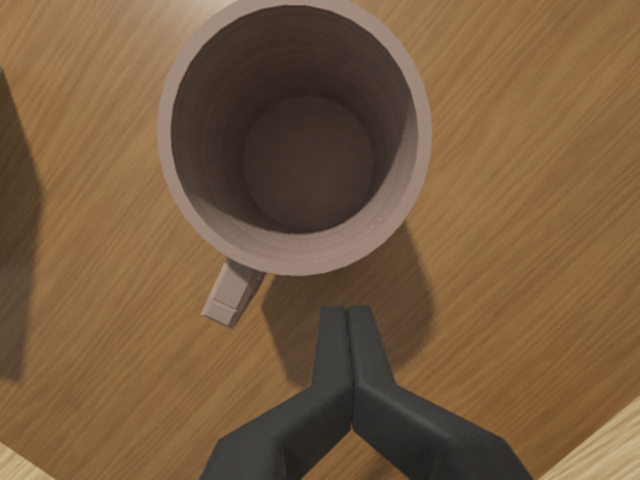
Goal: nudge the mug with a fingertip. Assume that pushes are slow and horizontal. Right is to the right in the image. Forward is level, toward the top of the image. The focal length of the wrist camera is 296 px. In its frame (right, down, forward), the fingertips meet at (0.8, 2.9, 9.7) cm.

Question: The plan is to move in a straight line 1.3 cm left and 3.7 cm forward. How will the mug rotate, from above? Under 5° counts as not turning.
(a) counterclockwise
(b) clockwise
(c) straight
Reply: c
